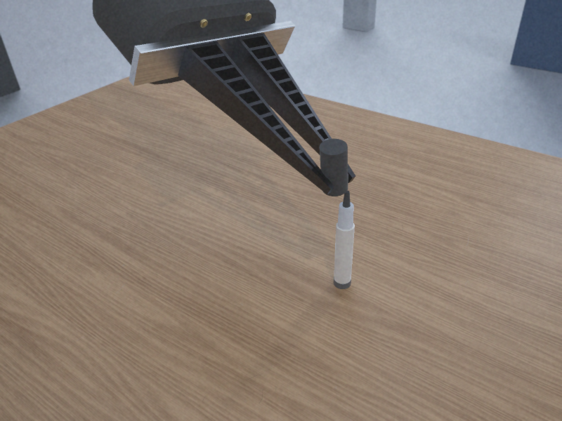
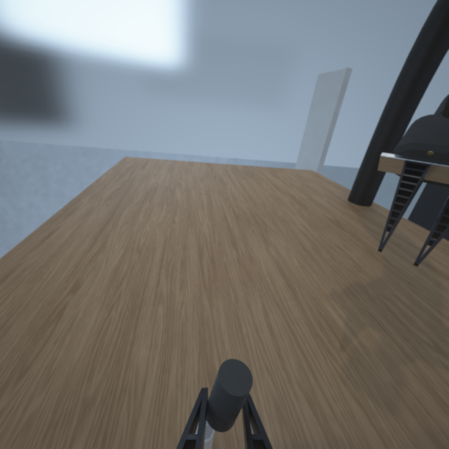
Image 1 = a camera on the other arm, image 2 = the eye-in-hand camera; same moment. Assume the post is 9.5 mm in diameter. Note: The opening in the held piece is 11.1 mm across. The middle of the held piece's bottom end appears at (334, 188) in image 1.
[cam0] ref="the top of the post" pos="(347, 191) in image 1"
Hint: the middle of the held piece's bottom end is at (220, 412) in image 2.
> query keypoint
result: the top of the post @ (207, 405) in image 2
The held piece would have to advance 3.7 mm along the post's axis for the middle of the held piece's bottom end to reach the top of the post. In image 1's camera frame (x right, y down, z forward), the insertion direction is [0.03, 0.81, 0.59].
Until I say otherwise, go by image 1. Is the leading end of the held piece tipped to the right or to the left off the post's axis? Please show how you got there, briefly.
Leading end at (334, 188)
20 mm back along its center line: (333, 160)
If it were straight, that would be at (335, 157)
The difference has a component of 1.9 px to the left
At about 1.83 px/mm, that's 1.9 / 1.83 = 1.0 mm
Its top leans asin(1.0 / 20) = 3° that way, so its leading end points to the right
Final answer: Right
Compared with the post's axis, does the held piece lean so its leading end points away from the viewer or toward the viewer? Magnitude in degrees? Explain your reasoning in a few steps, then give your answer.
Leading end at (334, 188)
20 mm back along its center line: (333, 160)
If it were straight, that would be at (335, 157)
The difference has a component of 2.2 px toward the viewer
At about 0.92 px/mm, that's 2.2 / 0.92 = 2.4 mm
Its top leans asin(2.4 / 20) = 7° that way, so its leading end points away from the viewer
Final answer: Away, 7°
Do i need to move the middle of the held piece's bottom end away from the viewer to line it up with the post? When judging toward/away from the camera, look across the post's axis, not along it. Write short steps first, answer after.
Image 1: leading end at (334, 188), post at (347, 191)
Image 2: leading end at (220, 412), post at (207, 405)
Let g be the gap along the axis, d the offset away from image 1's camera, and s the offset to the right in image 1
s ≈ -7.1 mm
In image 1 it looks 1.7 mm out along the axis: 0.83 g + 0.56 d + 0.01 s = 1.7
In image 2 it looks -1.8 mm out along the axis: 0.4 g - 0.61 d + 0.68 s = -1.8
Solving: g = 3.8 mm, d = -2.5 mm
Final answer: Yes
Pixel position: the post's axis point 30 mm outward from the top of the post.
(349, 146)
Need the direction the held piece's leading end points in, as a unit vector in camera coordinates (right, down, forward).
[0.09, 0.73, 0.67]
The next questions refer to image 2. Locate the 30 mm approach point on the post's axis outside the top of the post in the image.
(212, 370)
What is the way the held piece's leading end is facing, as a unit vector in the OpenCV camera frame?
[-0.23, 0.88, 0.42]
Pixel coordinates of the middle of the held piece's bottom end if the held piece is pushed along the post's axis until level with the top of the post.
(219, 416)
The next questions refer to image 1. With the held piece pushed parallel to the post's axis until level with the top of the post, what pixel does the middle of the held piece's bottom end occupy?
(334, 193)
